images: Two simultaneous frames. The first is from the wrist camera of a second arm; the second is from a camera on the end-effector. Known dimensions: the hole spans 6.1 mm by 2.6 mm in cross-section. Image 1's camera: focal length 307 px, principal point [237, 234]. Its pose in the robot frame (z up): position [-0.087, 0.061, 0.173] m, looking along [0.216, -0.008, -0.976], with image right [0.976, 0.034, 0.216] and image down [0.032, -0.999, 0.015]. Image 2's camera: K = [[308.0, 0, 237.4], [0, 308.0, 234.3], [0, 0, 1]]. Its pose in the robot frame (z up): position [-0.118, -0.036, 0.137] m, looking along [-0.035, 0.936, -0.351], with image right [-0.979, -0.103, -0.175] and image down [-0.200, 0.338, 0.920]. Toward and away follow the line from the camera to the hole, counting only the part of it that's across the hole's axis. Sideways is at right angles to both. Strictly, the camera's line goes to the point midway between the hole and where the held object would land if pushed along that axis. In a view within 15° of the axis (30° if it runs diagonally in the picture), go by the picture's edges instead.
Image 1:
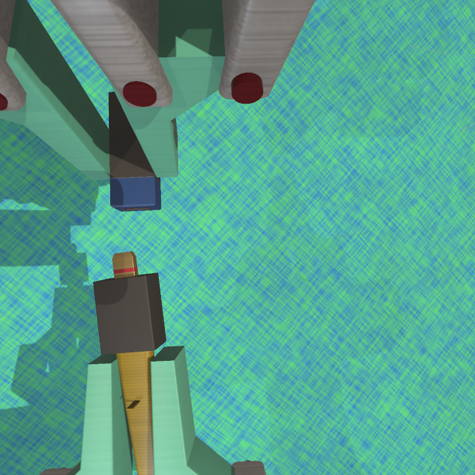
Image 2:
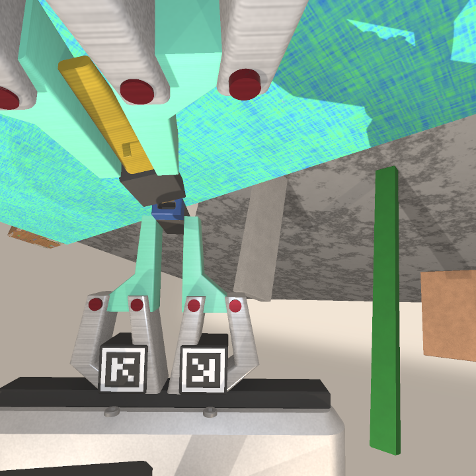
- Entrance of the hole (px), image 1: [137, 208]
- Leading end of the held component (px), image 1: [123, 252]
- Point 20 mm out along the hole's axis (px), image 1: [139, 290]
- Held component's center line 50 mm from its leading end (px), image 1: [148, 466]
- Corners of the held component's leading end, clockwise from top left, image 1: [114, 253], [129, 251], [132, 251], [117, 253]
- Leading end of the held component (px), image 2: [168, 200]
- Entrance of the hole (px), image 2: [166, 205]
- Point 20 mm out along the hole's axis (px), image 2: [152, 182]
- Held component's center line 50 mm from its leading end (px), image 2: [86, 81]
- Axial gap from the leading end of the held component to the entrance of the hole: 1.1 cm
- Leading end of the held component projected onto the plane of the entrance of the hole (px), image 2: [174, 210]
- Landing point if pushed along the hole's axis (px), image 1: [122, 207]
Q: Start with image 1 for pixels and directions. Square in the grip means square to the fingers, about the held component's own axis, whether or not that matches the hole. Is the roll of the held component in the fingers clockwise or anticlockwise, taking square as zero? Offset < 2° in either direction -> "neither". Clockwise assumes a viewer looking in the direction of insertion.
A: Anticlockwise
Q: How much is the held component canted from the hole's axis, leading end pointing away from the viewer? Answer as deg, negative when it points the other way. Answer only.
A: -1.2
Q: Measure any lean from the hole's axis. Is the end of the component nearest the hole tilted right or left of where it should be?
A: left
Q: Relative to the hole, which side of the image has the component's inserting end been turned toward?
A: Left
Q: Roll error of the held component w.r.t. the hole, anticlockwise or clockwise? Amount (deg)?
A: Anticlockwise, 13.2°
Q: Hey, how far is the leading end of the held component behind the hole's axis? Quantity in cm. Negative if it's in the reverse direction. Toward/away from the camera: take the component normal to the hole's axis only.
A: -0.1
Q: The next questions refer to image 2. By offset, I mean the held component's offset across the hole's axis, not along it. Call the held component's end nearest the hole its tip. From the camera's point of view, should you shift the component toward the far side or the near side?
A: The far side
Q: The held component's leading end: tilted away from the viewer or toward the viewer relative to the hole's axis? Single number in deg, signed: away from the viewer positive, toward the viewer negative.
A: -4.6
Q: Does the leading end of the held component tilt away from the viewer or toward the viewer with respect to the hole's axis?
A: Toward
